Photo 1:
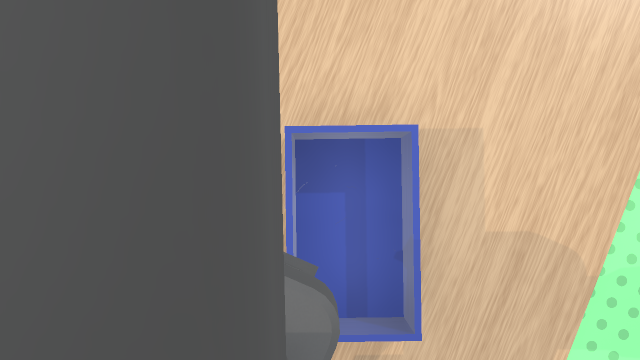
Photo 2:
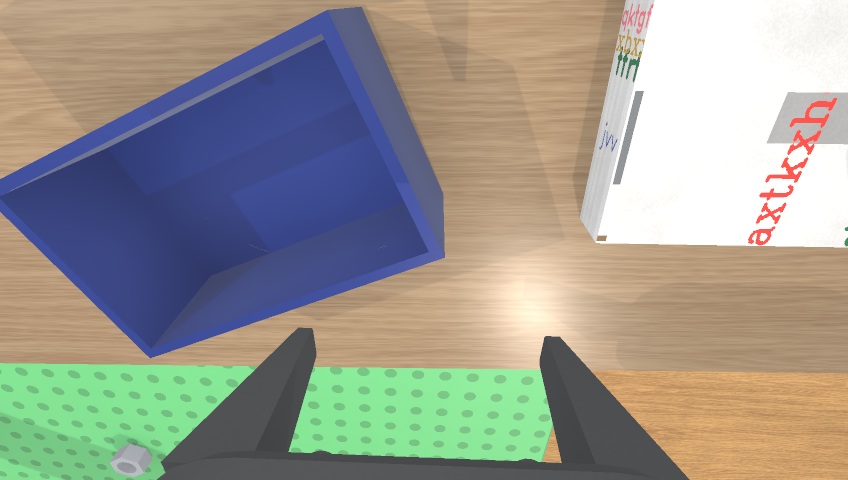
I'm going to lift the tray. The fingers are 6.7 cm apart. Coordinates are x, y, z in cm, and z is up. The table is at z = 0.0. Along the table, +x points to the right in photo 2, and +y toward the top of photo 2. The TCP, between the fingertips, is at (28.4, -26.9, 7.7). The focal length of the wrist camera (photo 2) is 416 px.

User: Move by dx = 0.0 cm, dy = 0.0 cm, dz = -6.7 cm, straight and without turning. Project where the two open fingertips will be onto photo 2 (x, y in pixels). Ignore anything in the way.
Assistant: (354, 231) and (508, 236)

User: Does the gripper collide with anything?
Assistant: Yes

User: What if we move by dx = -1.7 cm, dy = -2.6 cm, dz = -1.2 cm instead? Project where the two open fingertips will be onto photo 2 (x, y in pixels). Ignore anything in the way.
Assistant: (284, 370) and (474, 377)

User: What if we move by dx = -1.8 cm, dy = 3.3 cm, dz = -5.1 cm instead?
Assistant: (289, 173) and (474, 178)

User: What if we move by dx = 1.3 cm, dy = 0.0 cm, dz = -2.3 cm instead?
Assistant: (370, 294) and (567, 301)
